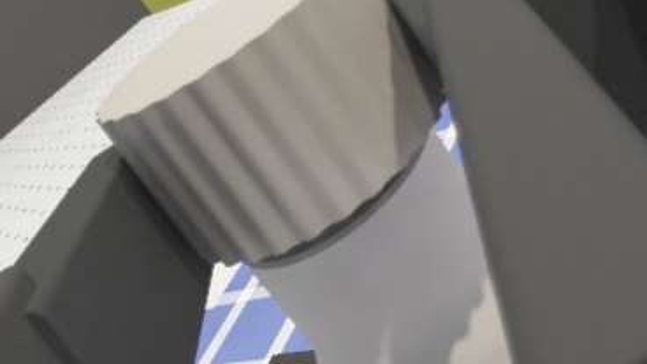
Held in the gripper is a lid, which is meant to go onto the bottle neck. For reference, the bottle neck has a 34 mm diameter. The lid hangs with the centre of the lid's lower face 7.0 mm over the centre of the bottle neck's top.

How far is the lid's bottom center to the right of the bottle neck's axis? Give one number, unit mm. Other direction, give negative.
1

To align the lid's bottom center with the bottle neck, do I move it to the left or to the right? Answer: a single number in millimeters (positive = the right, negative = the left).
-1

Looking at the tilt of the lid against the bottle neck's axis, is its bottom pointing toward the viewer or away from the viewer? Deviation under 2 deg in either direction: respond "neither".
neither

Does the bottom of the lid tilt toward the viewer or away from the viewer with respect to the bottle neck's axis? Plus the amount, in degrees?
1 deg toward

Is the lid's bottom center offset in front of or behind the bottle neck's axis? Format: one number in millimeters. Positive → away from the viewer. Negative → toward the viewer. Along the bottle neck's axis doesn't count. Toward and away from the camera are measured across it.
-9

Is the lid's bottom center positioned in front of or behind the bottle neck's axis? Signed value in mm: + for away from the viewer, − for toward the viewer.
-9

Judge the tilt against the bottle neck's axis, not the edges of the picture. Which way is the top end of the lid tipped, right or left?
It's tipped right.

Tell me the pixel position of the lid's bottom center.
[319, 158]

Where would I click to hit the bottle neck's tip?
[327, 178]

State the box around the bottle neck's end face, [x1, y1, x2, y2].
[238, 106, 420, 261]

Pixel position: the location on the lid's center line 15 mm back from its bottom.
[256, 70]

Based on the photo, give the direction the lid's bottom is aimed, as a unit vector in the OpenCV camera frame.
[0.56, 0.81, 0.19]

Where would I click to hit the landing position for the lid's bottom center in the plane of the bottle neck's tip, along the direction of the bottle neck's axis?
[348, 196]
